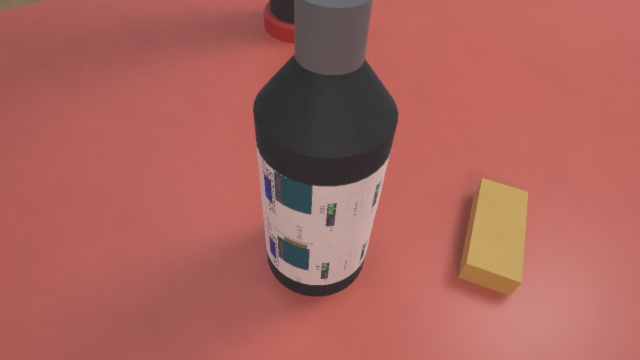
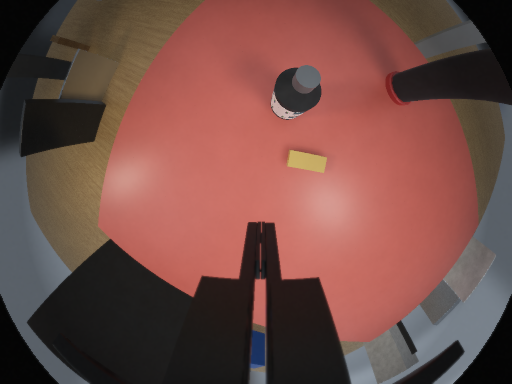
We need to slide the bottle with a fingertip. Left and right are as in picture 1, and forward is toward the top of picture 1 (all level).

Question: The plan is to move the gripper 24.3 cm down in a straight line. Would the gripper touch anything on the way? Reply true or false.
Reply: false
